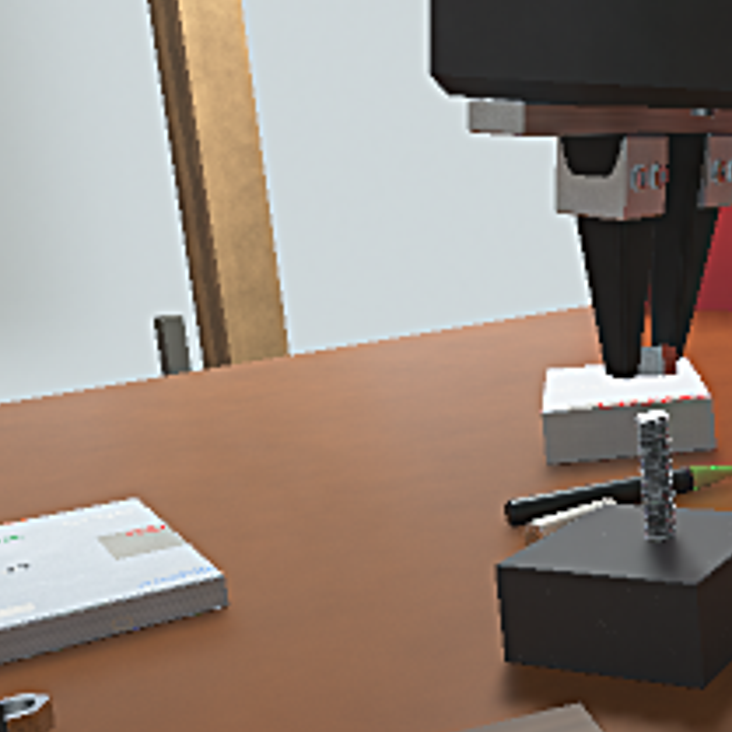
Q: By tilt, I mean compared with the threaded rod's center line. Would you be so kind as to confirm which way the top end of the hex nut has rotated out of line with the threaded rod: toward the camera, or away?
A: Away
